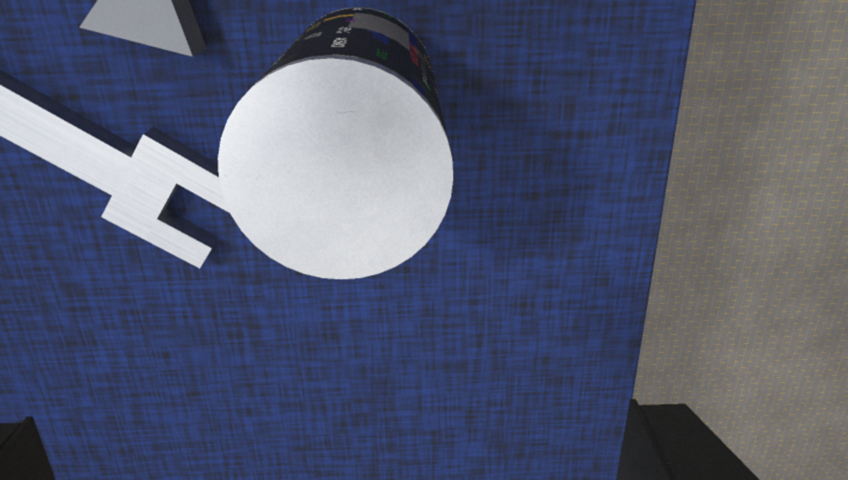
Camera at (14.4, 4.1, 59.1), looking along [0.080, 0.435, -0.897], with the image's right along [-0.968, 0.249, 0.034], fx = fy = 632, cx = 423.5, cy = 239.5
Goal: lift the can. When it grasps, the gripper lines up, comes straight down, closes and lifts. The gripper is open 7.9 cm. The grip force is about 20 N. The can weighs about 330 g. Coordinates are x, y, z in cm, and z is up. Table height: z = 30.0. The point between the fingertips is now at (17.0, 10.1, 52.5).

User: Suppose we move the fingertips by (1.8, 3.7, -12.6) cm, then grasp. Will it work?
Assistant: No
